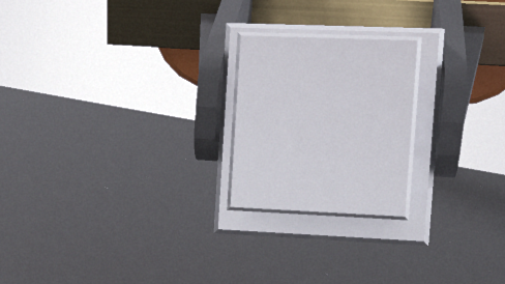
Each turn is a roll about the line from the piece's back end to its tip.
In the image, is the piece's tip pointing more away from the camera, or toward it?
Toward

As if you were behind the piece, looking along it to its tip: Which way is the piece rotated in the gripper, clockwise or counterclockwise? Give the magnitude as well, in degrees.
Clockwise, 1°

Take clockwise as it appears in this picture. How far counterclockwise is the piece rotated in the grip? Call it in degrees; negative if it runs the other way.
1

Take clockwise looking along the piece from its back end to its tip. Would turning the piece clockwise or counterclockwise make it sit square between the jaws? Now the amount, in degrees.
Counterclockwise, 1°

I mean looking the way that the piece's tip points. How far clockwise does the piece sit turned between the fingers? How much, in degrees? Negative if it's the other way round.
1
